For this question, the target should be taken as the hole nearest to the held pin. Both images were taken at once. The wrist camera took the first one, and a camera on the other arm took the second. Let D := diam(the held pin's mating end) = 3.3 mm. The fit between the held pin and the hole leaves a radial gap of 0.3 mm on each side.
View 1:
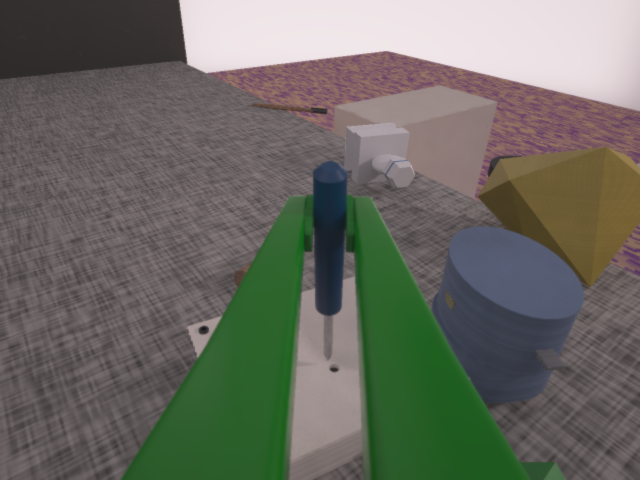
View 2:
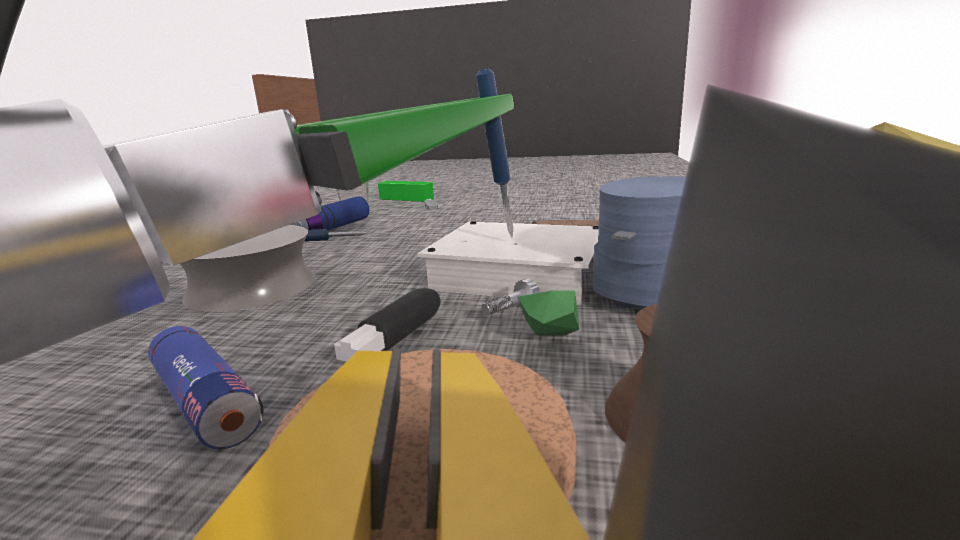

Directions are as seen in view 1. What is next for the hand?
Tilt the held pin's upper end 9 deg away from the camera, pivoting on its tip. Shift the held pin 2.6 mm right and 0.9 mm towards the camera. Then guide it straight in.

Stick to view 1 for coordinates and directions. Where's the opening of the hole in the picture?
[334, 368]

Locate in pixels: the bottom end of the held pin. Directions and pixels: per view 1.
[327, 360]

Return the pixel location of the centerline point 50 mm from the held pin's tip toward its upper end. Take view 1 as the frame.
[329, 266]

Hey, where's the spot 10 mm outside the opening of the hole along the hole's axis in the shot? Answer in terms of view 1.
[335, 349]

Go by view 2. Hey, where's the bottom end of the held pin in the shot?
[512, 237]

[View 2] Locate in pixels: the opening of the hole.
[514, 244]

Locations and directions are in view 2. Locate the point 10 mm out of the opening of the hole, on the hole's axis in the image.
[513, 225]

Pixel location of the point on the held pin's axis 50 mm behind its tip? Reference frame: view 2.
[496, 144]

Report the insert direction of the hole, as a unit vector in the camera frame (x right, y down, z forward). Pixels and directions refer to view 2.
[0.05, 0.94, 0.33]

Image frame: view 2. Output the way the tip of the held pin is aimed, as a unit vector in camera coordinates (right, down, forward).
[0.18, 0.90, 0.39]

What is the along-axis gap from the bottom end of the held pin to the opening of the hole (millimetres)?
2.8 mm

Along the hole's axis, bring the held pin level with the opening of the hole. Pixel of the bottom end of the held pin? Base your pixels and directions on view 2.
[512, 242]

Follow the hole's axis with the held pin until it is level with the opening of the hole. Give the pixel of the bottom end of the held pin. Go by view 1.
[327, 365]

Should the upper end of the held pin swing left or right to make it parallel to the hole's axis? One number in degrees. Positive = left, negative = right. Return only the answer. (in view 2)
-7

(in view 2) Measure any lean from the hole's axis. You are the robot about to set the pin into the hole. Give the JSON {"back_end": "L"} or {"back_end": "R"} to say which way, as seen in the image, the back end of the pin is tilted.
{"back_end": "L"}
